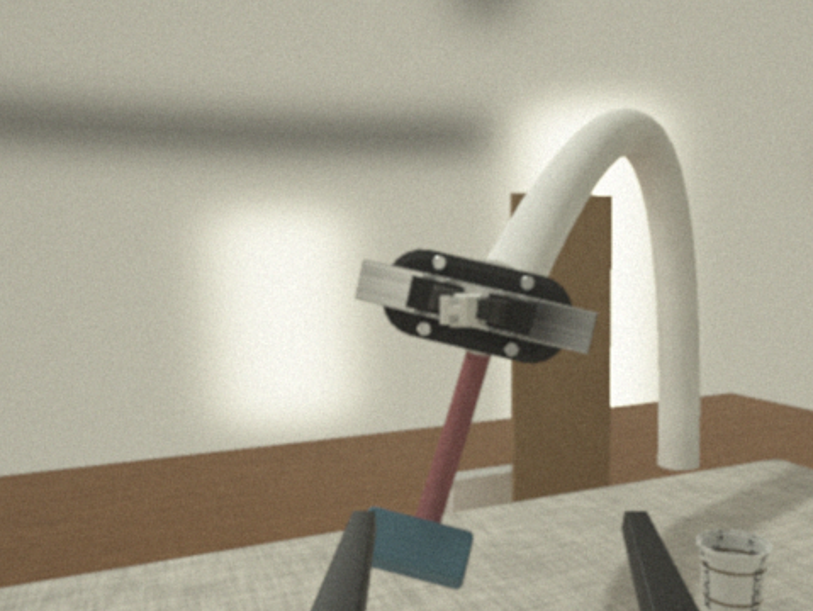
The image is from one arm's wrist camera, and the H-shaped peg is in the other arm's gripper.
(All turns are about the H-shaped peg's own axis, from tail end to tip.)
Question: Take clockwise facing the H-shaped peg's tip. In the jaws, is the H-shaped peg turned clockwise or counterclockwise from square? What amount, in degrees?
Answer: 14° counterclockwise
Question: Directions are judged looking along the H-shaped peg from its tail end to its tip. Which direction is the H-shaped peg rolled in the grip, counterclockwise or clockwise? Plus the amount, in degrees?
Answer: 14° clockwise
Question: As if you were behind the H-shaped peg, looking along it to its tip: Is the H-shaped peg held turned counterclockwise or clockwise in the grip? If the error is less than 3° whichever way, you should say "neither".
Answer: clockwise
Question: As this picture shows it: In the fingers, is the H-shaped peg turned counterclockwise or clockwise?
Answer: counterclockwise
